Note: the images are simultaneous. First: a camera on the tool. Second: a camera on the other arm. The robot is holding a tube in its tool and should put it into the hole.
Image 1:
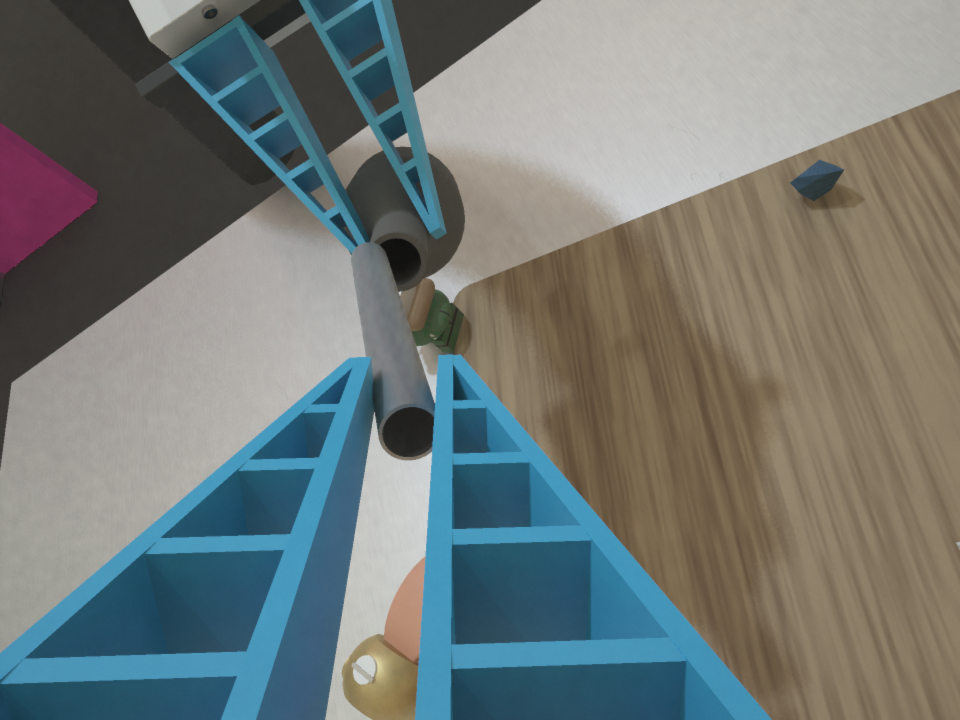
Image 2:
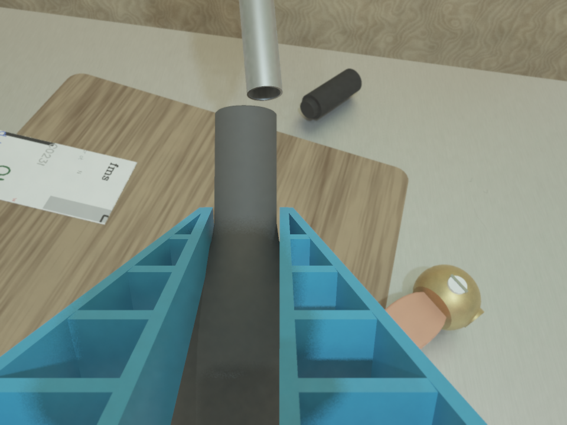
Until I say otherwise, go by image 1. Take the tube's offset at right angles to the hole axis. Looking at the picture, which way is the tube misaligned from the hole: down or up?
Up
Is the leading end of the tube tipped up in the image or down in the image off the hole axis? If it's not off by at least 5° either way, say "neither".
neither
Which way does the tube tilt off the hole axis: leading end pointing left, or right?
Left
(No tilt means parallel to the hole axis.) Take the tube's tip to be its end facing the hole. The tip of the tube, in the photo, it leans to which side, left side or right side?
left
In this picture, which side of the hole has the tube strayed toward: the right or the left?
It has strayed toward the left.
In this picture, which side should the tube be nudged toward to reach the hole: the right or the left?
It should be nudged toward the right.
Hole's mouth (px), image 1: (396, 262)
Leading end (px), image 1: (369, 259)
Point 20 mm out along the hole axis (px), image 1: (394, 280)
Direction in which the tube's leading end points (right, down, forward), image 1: [-0.19, -0.38, 0.91]
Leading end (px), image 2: (264, 93)
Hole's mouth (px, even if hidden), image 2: (246, 113)
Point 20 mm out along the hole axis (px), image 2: (246, 44)
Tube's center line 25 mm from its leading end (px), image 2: (257, 8)
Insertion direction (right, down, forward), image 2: [0.00, 1.00, -0.05]
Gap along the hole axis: 4.1 mm
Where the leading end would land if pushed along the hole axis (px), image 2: (264, 108)
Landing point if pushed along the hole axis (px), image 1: (370, 256)
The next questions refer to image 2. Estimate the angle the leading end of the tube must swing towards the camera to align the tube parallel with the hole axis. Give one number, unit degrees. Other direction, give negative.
-6
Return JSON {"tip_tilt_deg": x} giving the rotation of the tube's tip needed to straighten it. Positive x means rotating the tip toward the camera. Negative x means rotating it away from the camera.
{"tip_tilt_deg": -6}
